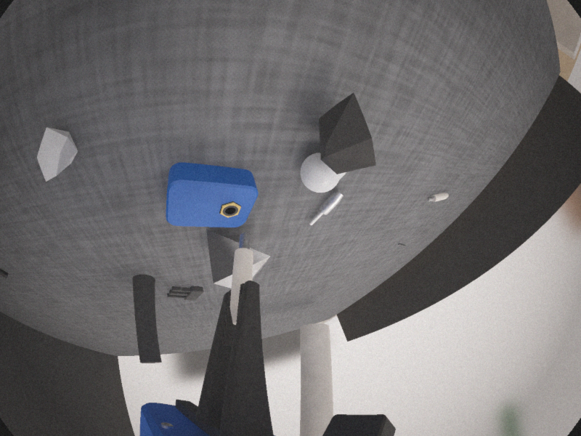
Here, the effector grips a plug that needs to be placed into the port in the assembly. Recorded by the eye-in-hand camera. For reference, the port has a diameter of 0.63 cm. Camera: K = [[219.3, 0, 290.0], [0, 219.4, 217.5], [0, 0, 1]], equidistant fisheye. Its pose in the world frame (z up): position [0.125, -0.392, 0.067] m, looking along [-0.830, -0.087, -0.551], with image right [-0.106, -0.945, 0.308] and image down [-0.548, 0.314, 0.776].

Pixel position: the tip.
(245, 234)

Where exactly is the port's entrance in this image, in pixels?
(230, 210)

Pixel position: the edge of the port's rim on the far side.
(231, 214)

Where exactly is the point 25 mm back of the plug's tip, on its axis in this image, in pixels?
(242, 279)

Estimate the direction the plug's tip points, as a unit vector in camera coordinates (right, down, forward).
[-0.06, -0.75, 0.66]

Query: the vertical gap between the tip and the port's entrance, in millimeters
20.4 mm

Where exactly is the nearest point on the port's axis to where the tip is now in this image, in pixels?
(236, 240)

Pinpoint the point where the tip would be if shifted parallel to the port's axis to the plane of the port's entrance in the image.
(238, 205)

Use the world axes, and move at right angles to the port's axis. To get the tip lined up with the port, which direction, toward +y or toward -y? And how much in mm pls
+y, 5.8 mm

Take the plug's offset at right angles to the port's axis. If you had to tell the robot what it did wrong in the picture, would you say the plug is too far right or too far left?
I'd say it's too far right.

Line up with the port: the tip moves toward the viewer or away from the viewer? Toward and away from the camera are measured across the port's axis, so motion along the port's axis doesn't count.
away

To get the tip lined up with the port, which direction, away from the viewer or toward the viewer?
away

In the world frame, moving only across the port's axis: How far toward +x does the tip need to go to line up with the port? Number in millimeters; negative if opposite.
-2.5

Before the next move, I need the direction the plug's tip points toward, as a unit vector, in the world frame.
[-0.13, -0.24, -0.96]

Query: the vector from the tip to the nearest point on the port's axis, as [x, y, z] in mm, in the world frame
[-2.5, 5.8, 0.0]
